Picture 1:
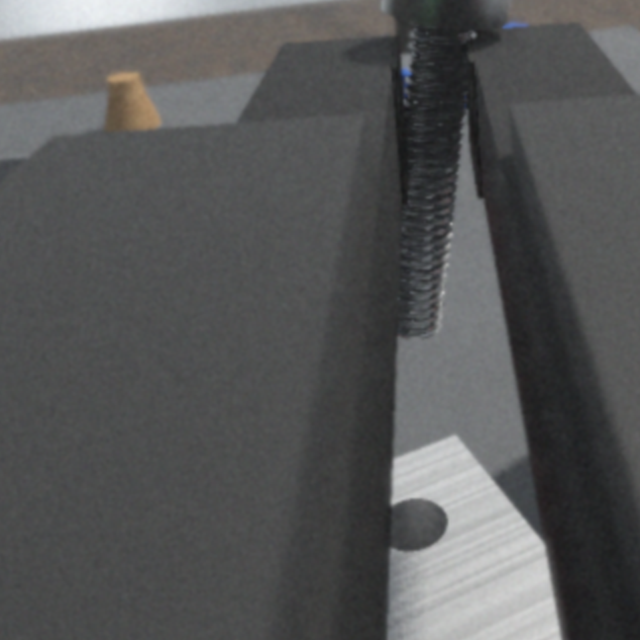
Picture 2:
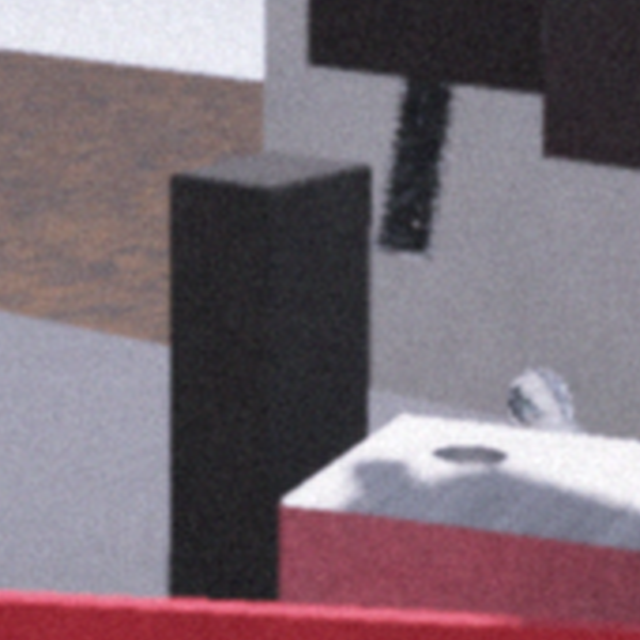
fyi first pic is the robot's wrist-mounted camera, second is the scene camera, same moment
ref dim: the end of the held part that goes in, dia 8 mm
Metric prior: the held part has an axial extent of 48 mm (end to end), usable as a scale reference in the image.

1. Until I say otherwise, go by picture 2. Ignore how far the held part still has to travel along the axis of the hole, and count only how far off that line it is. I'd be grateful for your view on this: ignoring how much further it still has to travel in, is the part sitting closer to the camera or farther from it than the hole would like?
farther
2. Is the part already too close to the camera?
No
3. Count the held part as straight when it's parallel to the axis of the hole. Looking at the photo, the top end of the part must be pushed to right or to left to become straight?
left
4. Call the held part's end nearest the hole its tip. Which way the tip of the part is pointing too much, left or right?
It points too much to the left.
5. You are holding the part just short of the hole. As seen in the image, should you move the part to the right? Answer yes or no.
Yes
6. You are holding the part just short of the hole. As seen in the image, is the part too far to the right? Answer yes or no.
No
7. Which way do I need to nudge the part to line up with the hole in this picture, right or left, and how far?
Right, 7.9 mm
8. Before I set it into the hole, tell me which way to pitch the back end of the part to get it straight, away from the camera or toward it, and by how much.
Toward the camera by 8°
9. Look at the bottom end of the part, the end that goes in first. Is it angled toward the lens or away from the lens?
toward
